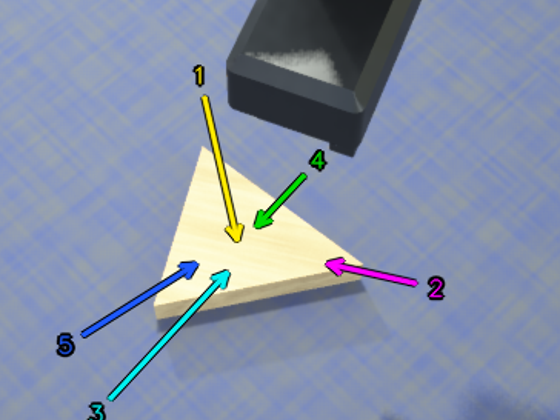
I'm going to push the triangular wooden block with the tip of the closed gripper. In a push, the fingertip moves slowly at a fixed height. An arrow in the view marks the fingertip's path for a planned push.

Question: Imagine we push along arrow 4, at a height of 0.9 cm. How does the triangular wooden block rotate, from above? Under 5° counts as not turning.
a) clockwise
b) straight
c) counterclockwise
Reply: b
